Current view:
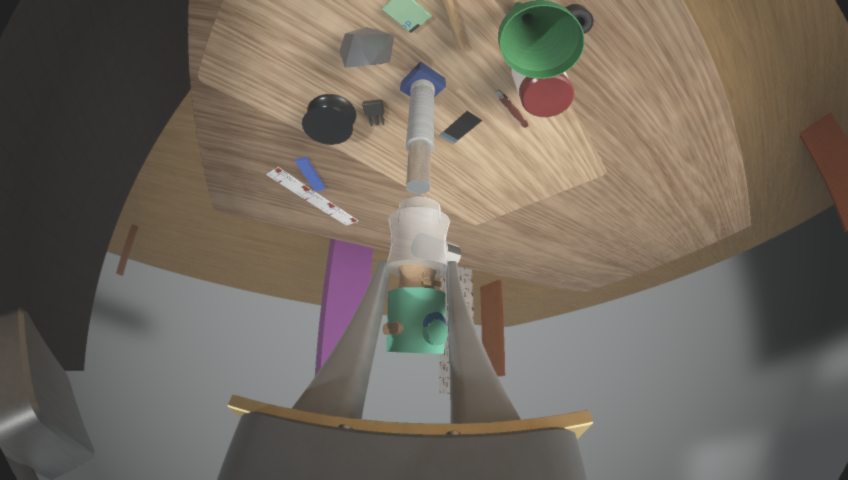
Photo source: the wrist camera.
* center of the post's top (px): x=417, y=187
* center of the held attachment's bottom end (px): x=419, y=206
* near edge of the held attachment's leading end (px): x=420, y=196
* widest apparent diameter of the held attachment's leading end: 41 px
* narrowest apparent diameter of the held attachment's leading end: 20 px
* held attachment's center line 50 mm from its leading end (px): x=417, y=282
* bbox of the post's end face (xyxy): [405, 180, 430, 194]
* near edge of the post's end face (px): x=418, y=180
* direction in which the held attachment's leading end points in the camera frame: [0.02, -0.93, 0.38]
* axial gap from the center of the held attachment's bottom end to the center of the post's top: 2.73 cm
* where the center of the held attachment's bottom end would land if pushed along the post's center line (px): x=420, y=173
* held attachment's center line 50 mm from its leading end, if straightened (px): x=417, y=281

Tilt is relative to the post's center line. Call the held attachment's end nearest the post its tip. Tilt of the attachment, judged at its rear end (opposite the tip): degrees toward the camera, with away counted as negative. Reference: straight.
-3°

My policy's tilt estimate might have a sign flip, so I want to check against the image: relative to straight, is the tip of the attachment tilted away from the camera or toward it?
The tip is tilted toward the camera.

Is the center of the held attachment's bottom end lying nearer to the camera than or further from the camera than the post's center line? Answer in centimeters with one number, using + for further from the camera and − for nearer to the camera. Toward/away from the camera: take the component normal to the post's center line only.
-1.68

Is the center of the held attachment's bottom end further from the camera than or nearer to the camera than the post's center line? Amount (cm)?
nearer, 1.68 cm
